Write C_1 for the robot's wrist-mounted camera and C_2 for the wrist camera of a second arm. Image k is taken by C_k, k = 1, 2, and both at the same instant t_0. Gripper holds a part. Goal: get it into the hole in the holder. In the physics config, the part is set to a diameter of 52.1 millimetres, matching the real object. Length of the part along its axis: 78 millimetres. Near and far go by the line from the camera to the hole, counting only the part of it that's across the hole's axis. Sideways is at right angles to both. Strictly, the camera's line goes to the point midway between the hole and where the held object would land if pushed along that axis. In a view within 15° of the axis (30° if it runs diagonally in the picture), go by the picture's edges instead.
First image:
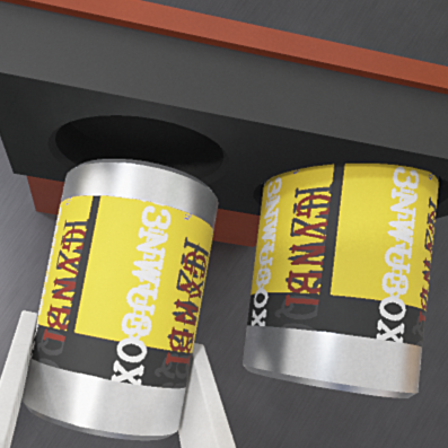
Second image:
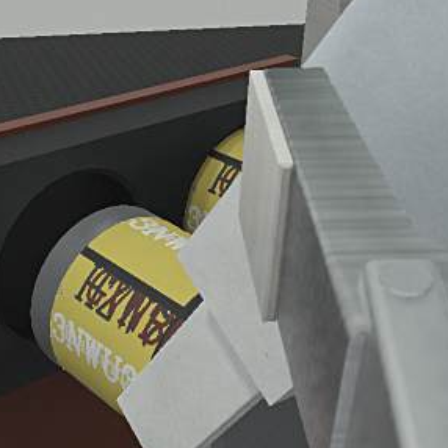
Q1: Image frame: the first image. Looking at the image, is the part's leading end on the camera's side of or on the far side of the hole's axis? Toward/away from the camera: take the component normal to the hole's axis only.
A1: Far side

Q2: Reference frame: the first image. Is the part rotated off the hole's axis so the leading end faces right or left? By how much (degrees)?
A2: 3° right

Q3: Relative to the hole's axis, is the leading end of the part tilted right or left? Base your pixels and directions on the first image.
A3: Right

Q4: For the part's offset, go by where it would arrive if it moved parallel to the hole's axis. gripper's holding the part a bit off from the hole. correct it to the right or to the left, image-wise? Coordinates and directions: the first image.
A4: to the left

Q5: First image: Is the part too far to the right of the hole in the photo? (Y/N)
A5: Y
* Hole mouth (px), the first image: x=137, y=160
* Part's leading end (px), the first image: x=141, y=189
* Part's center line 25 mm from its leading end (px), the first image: x=128, y=260
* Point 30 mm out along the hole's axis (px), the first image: x=124, y=250
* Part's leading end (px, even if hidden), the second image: x=101, y=285
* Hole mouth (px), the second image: x=76, y=262
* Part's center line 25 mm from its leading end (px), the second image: x=154, y=321
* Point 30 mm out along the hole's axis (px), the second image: x=143, y=302
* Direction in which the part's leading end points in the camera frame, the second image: [-0.59, -0.34, 0.73]
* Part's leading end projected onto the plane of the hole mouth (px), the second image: x=86, y=276
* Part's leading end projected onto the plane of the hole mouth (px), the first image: x=144, y=168
